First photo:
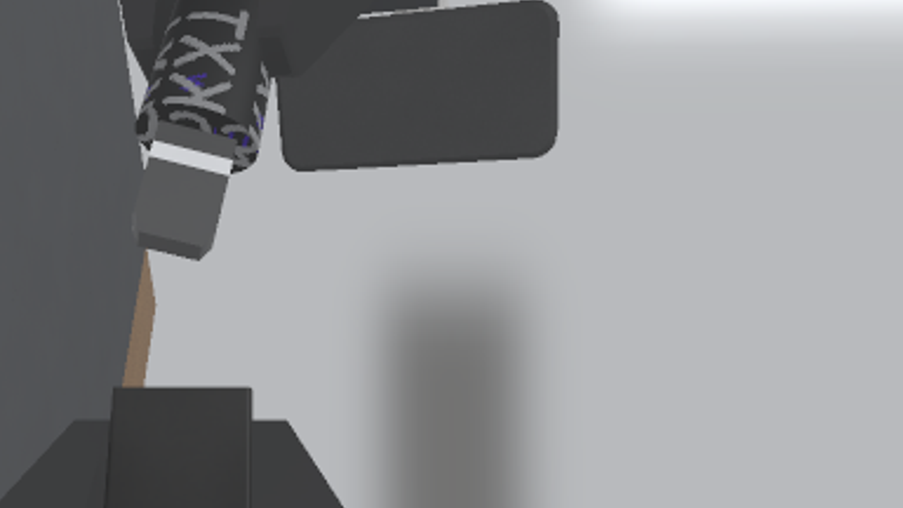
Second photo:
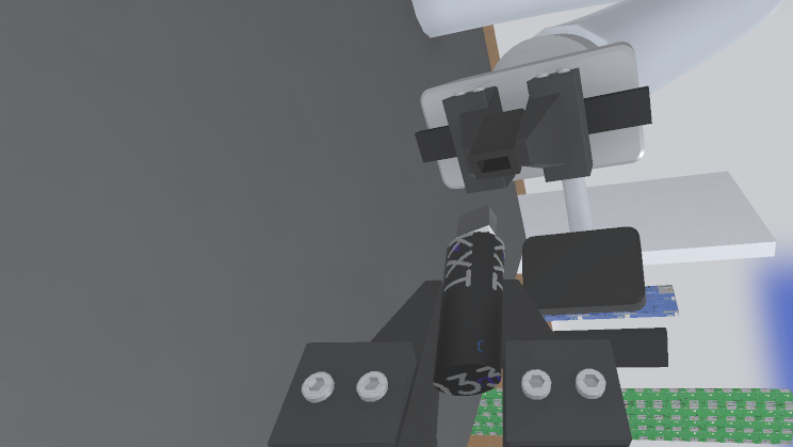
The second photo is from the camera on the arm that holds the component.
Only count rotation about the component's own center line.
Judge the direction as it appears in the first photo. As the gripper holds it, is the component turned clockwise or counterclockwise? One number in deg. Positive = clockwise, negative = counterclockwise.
26
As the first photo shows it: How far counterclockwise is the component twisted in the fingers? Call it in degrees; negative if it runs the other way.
-26
